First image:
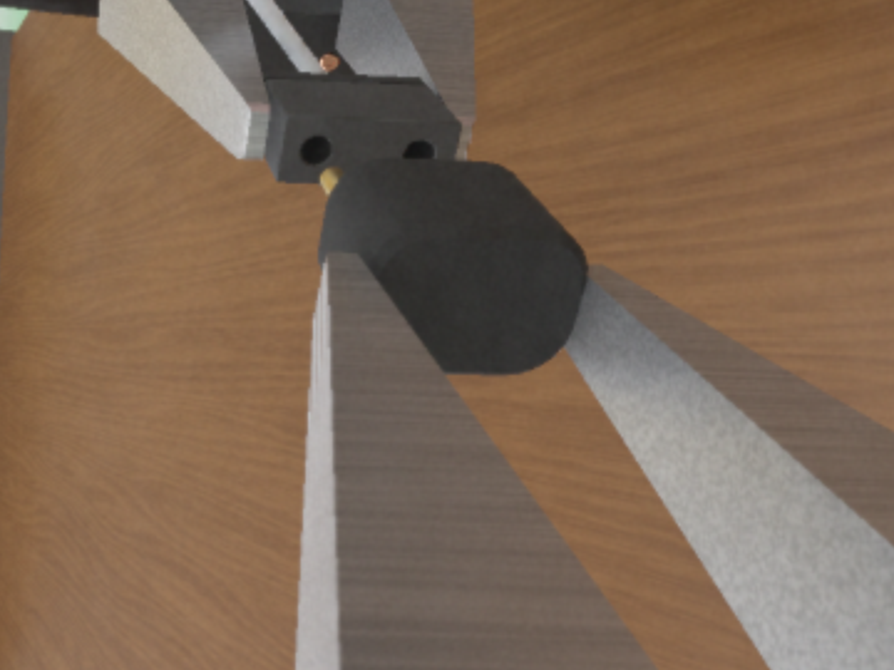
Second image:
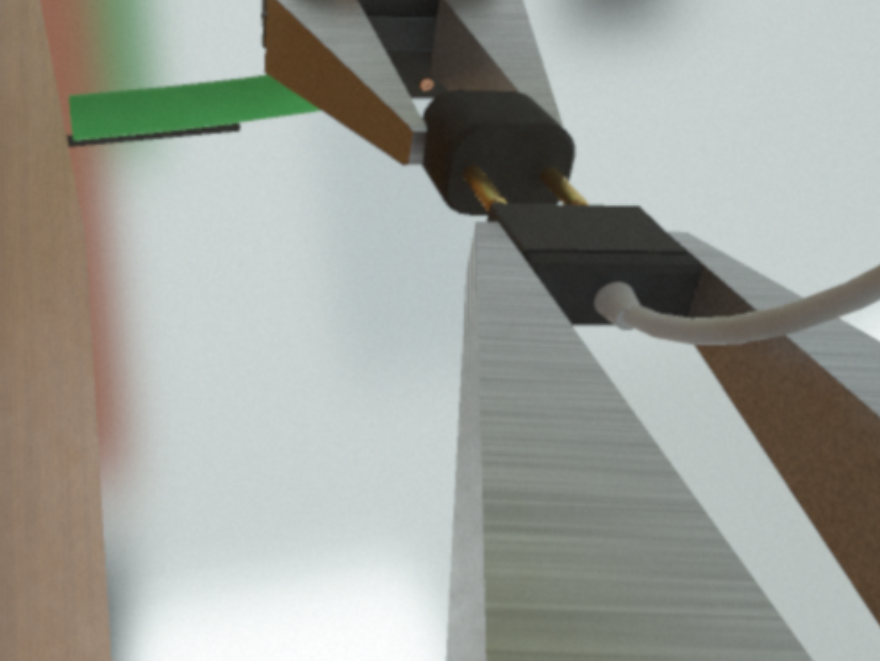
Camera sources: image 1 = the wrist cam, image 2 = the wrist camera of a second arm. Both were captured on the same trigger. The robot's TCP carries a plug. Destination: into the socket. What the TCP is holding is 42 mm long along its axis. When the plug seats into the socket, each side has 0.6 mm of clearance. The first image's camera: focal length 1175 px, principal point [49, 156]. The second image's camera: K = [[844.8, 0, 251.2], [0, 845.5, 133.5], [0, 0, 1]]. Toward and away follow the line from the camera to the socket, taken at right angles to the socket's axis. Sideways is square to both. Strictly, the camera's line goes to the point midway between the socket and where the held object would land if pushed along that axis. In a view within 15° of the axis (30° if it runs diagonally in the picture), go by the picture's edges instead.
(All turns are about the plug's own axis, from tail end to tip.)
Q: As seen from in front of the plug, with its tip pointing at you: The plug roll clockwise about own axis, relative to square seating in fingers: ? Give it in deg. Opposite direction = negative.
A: +1
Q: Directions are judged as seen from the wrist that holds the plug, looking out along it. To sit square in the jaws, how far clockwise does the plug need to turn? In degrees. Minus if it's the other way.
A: +1
